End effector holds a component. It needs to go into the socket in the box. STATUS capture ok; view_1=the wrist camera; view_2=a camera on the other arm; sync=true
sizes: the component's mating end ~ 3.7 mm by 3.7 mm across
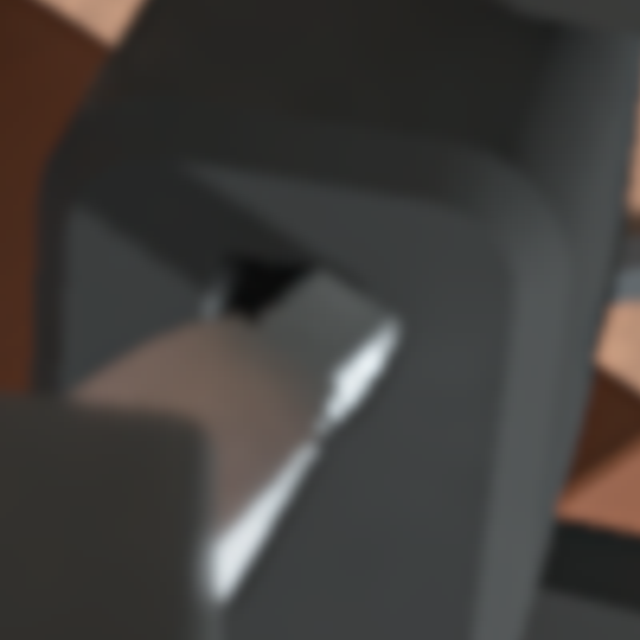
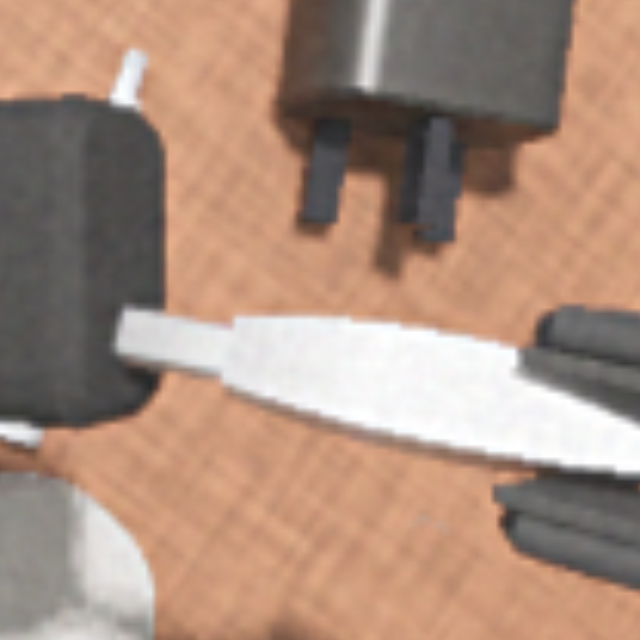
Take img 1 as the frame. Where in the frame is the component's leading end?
[336, 332]
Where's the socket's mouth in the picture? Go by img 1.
[264, 306]
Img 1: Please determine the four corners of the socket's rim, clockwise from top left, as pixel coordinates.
[216, 251], [320, 268], [312, 360], [209, 343]
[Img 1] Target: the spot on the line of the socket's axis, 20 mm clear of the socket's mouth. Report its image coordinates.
[132, 605]
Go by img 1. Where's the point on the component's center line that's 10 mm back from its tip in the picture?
[242, 421]
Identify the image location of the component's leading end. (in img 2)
[123, 335]
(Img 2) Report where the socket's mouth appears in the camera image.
[131, 336]
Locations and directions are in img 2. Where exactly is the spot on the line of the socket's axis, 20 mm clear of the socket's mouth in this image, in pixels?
[383, 344]
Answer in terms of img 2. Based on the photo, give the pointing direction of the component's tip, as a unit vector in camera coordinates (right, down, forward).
[-0.92, -0.17, 0.35]
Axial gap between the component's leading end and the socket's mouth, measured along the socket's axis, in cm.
0.06 cm
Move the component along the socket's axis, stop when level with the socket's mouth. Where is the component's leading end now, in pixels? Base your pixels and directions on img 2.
[116, 335]
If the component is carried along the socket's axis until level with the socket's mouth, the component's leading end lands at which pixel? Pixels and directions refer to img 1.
[339, 324]
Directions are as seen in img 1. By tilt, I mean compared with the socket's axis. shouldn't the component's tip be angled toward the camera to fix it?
yes
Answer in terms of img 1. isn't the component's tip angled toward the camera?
no
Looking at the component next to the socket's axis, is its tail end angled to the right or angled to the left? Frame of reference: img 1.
Left
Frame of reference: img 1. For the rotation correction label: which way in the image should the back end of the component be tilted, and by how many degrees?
Right, 10.8°
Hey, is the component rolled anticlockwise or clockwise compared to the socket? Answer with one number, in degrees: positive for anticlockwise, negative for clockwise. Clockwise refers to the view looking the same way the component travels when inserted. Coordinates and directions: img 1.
-21.2
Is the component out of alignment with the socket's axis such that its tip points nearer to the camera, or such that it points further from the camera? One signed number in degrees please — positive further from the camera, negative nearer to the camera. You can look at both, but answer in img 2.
-9.2
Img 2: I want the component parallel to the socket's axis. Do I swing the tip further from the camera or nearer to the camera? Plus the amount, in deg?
Further, 9.2°
